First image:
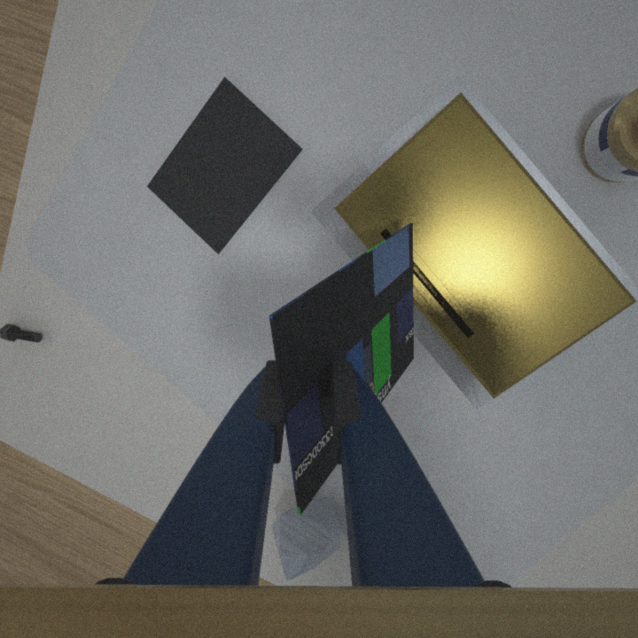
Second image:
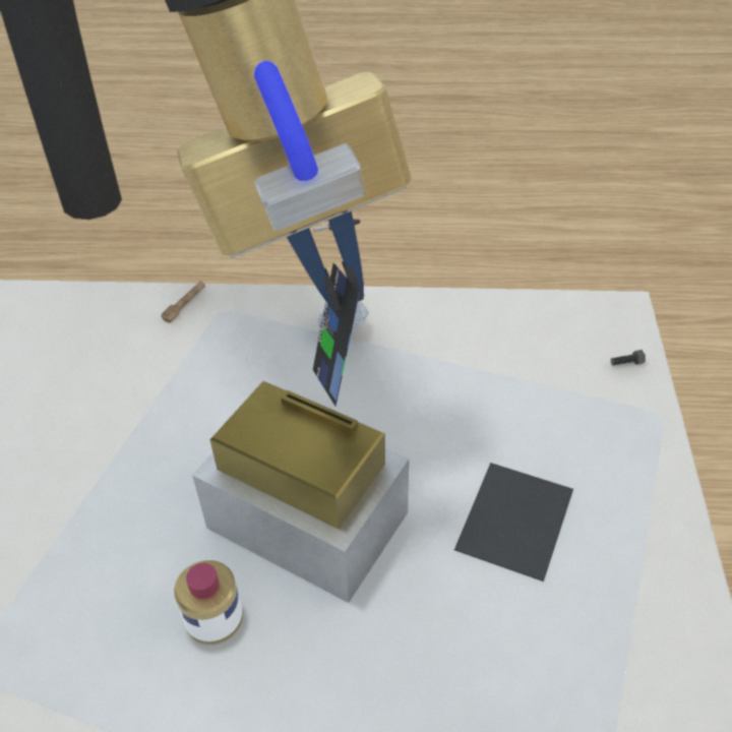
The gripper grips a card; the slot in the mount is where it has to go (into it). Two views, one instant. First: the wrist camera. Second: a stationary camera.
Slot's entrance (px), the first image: x=427, y=283
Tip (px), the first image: x=412, y=294
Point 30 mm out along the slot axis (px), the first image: x=429, y=290
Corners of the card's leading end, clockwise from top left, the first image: x=410, y=226, x=413, y=226, x=413, y=355, x=411, y=354
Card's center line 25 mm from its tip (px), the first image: x=387, y=320
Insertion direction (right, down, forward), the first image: [0.21, -0.16, 0.97]
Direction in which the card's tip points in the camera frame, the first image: [0.49, -0.39, 0.78]
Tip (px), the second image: x=323, y=387
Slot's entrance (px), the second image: x=318, y=408
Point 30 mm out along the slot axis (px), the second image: x=316, y=380
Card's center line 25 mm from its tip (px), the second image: x=329, y=356
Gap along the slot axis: 18.0 mm
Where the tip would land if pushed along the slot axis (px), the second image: x=325, y=404
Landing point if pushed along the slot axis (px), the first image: x=412, y=289
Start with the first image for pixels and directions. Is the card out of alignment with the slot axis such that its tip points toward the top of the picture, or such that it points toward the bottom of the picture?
Up
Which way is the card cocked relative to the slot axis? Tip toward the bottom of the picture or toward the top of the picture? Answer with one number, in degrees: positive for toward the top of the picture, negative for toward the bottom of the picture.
14.6
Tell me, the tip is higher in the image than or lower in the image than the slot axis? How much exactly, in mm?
Lower, 2.8 mm
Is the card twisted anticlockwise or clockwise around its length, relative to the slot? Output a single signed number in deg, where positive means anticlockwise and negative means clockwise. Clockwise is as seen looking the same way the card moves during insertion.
-41.0
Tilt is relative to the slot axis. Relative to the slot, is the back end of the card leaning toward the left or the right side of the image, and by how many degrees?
Toward the left side, 18.2 degrees
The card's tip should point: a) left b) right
a
